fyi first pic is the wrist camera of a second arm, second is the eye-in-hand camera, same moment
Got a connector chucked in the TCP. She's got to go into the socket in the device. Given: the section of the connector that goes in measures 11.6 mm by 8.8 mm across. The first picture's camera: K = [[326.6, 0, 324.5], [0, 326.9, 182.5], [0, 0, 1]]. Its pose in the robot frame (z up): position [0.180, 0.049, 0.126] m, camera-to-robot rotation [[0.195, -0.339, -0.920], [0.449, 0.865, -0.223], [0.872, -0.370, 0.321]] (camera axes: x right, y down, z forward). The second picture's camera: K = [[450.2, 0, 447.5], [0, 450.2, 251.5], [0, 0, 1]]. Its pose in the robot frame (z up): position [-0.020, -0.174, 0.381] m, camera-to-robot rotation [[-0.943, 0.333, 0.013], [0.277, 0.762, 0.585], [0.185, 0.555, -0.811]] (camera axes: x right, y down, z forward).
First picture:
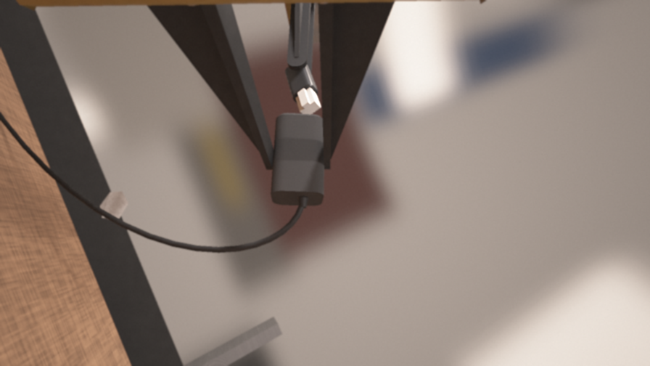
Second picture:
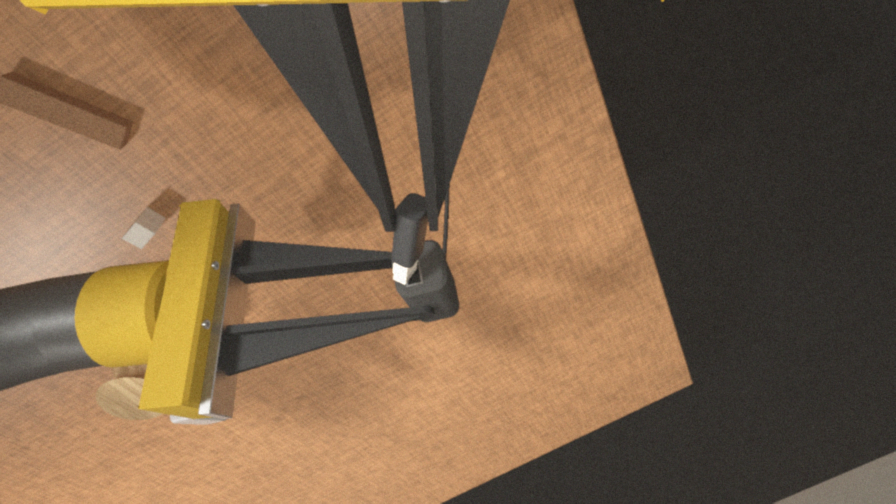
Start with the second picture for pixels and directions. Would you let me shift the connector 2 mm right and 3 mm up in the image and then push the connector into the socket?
Not yet. Tilt the connector's tail end 17° left and 16° down in the image, pivoting on its tip. Turn it 36° counterclockwise, as seen from its tail end. Then make that move, and slide it straight in.
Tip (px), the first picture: x=310, y=109
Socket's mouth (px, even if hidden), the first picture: x=305, y=121
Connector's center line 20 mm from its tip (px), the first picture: x=304, y=91
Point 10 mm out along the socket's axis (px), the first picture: x=306, y=107
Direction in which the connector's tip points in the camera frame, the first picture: [0.24, 0.74, -0.62]
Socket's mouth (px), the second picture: x=412, y=273
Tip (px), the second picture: x=404, y=274
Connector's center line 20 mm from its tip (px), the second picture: x=408, y=248
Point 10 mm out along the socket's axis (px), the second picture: x=408, y=265
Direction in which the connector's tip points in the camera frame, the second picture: [-0.15, 0.65, 0.74]
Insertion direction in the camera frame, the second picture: [0.16, 0.42, 0.90]
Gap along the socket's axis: 7 mm
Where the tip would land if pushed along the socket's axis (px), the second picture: x=408, y=279
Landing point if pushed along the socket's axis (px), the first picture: x=310, y=119

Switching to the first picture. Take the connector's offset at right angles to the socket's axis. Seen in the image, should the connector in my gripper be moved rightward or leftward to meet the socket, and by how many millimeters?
Leftward, 3 mm
